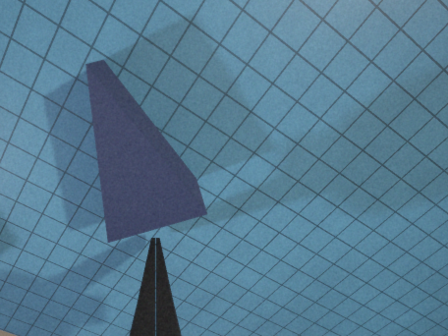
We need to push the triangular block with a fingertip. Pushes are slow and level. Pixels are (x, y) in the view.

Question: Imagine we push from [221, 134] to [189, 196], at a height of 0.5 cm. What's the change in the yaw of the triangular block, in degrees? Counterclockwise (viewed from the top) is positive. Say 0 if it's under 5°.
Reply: -21
